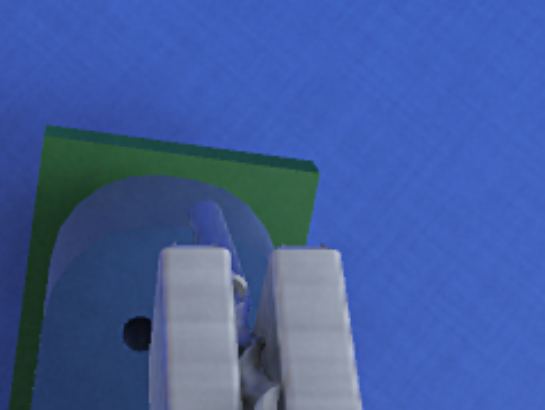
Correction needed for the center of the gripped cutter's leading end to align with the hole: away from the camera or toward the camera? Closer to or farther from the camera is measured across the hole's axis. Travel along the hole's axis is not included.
away

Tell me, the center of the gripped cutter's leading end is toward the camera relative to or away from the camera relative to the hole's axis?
toward

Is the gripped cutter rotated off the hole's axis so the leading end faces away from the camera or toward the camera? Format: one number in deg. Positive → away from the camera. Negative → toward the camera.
-2

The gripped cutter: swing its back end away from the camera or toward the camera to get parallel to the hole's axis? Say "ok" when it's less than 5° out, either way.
ok
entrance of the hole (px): (140, 335)
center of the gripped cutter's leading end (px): (205, 214)
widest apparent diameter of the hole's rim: 36 px
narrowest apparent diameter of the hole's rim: 34 px
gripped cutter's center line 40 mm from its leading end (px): (255, 378)
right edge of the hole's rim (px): (158, 332)
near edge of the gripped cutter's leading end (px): (203, 199)
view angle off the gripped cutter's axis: 18°
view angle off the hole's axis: 21°
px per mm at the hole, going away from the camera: 8.8
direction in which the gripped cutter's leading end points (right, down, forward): [0.00, -0.35, 0.94]
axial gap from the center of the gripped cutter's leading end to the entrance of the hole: 3 mm
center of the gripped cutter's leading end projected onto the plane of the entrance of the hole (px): (202, 205)
